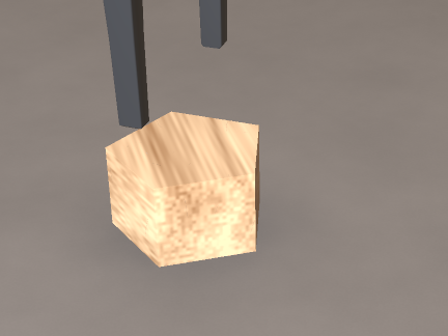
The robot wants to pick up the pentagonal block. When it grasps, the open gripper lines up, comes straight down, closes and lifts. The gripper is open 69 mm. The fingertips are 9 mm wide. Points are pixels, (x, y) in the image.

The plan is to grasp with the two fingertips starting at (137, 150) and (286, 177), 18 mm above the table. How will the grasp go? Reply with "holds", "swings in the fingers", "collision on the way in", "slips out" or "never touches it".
holds
